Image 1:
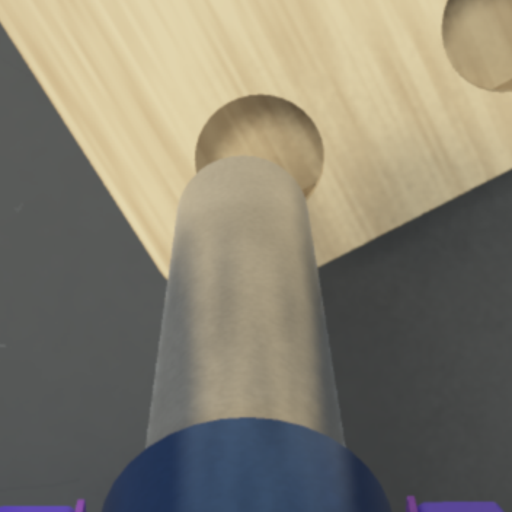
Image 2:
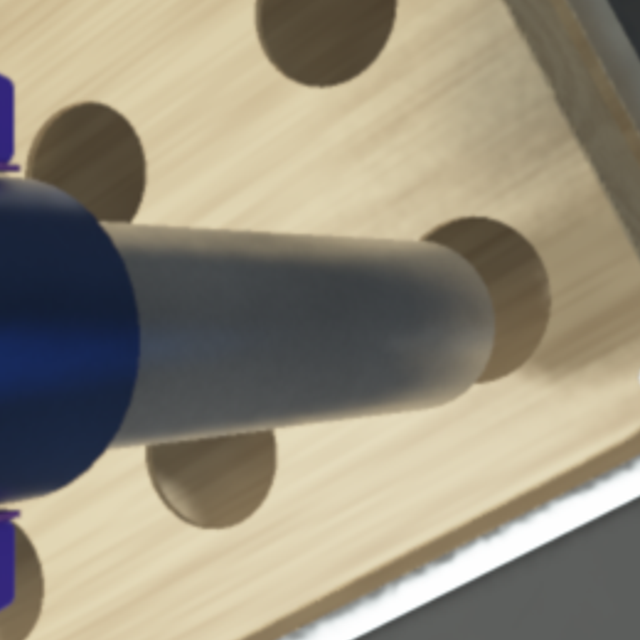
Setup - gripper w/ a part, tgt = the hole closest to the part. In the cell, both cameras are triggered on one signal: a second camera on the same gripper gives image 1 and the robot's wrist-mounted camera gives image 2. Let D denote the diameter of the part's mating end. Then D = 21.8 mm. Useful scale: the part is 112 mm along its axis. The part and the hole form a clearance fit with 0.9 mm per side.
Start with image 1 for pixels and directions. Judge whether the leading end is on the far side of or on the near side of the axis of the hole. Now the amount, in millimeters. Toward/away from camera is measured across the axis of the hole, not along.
2 mm to the far side

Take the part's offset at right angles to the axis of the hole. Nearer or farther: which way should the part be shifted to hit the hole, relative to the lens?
Nearer

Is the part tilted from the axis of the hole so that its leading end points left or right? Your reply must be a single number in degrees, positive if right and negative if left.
0
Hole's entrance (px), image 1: (259, 159)
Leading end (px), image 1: (242, 220)
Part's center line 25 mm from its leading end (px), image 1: (243, 283)
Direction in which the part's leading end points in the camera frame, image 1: [0.01, -0.52, 0.86]
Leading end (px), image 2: (415, 325)
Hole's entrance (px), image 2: (471, 300)
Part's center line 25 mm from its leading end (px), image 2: (325, 328)
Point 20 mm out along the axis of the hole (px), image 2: (410, 300)
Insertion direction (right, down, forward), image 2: [0.51, 0.00, 0.86]
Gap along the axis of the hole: 24 mm
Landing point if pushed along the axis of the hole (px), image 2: (487, 323)
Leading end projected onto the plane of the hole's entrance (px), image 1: (241, 173)

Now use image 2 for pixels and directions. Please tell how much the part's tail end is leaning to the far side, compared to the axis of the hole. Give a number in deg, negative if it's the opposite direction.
0
